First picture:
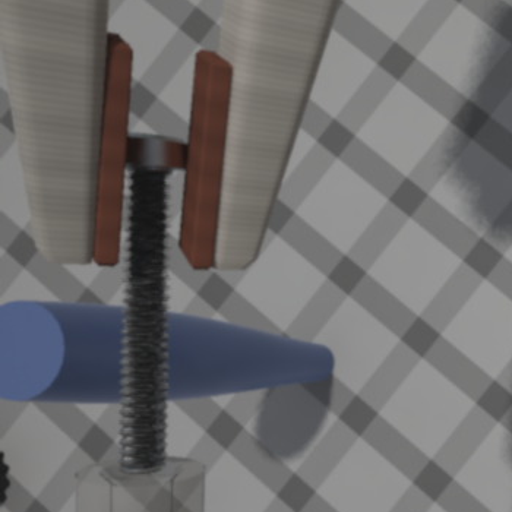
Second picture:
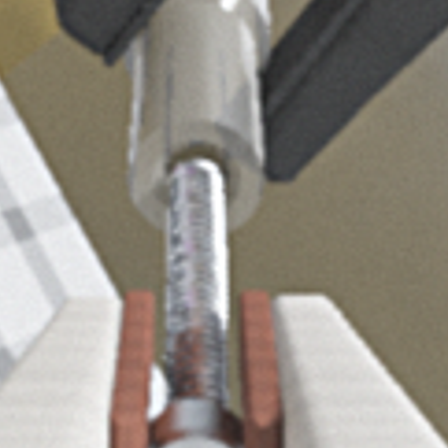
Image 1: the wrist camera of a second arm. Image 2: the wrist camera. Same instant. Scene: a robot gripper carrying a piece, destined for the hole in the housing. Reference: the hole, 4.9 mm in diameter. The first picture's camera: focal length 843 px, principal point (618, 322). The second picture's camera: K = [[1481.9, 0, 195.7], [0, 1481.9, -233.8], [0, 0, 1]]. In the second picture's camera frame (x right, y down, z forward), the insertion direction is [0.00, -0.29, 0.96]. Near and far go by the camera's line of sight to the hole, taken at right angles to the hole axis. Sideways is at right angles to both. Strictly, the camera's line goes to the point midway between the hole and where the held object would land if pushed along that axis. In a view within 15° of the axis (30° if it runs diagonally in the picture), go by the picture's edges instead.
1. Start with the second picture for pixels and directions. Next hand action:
It's lined up and straight, so slide it straight in.
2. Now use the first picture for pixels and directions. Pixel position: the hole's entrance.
(142, 470)
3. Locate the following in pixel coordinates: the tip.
(142, 468)
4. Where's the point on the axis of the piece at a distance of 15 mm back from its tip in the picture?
(146, 304)
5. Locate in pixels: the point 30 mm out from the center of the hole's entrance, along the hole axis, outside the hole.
(149, 136)
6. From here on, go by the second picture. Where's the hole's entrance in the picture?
(196, 180)
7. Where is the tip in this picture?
(196, 181)
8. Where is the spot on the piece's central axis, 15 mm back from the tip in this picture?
(196, 308)
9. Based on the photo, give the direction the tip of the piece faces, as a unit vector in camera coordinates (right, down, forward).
[0.00, -0.29, 0.96]
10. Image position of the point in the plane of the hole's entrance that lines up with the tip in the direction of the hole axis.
(196, 180)
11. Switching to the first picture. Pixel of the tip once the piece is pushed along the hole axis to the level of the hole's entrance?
(142, 470)
